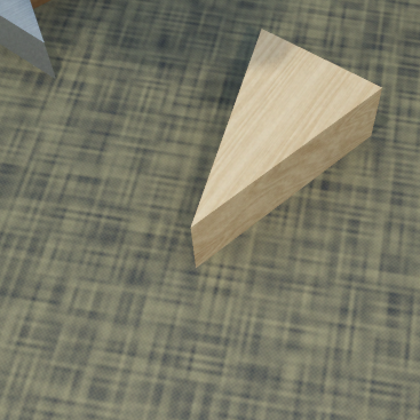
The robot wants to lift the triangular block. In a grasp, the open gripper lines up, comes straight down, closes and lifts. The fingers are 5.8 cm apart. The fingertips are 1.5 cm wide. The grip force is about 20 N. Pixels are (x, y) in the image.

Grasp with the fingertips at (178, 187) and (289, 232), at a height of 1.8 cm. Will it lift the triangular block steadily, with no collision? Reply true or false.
true
